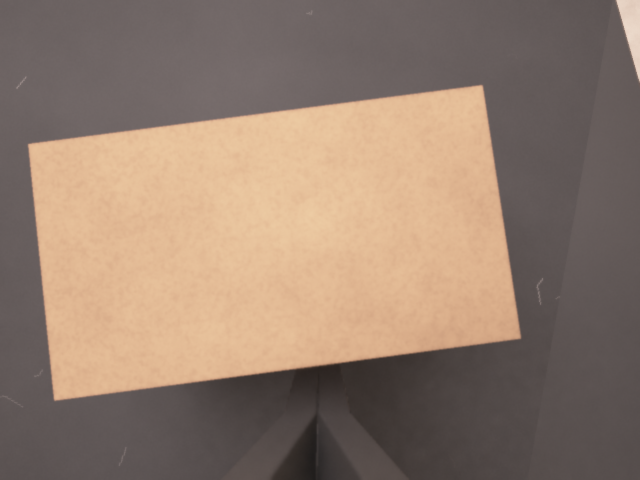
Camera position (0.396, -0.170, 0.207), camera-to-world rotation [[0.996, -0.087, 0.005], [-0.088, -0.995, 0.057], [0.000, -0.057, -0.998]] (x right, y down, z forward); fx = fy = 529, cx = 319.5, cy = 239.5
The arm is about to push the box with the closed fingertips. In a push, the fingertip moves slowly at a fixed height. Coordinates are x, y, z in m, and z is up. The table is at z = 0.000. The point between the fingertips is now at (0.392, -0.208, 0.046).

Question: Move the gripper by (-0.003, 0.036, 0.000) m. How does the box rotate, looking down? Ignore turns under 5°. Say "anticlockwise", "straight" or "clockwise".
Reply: straight
